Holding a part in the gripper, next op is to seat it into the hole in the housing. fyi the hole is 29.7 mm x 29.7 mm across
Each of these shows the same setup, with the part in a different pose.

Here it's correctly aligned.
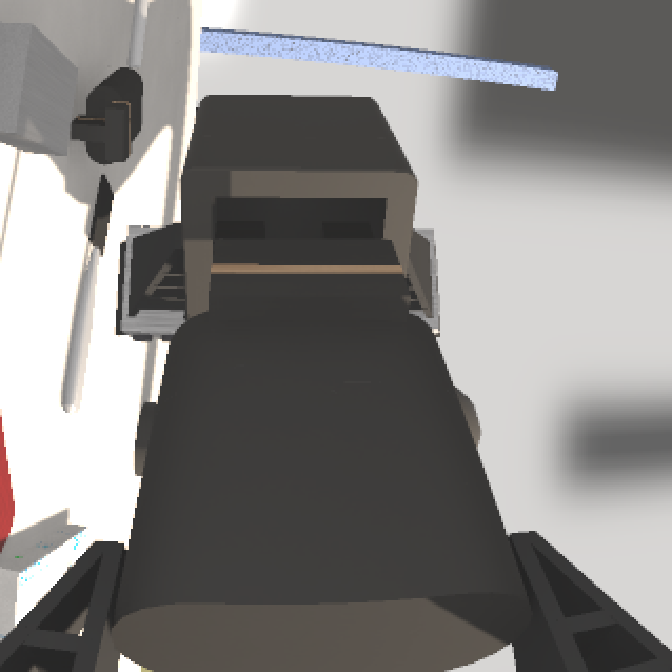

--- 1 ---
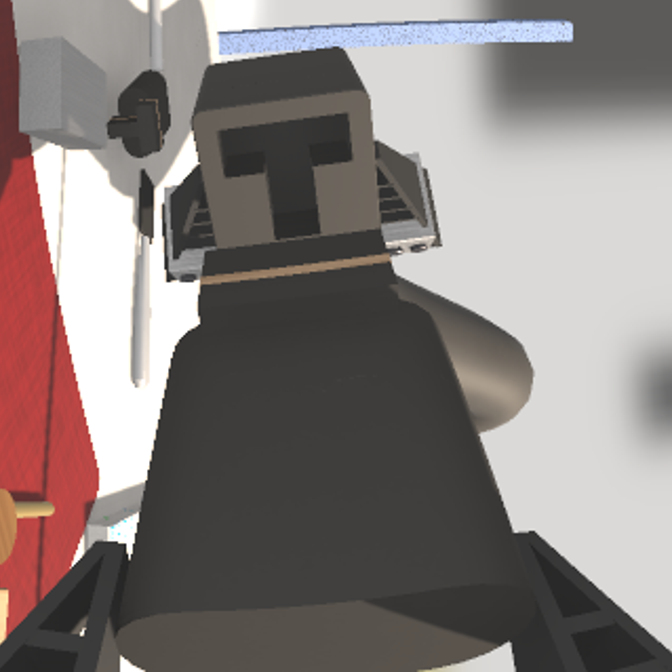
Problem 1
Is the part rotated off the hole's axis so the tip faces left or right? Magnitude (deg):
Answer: 0°

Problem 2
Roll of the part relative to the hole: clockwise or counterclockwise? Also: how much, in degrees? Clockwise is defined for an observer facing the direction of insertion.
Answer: 0°

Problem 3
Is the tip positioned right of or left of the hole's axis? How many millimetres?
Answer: Left, 0.2 mm

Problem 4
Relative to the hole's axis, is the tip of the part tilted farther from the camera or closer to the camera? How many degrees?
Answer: 0°
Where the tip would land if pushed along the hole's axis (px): [289, 180]
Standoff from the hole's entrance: 49.3 mm
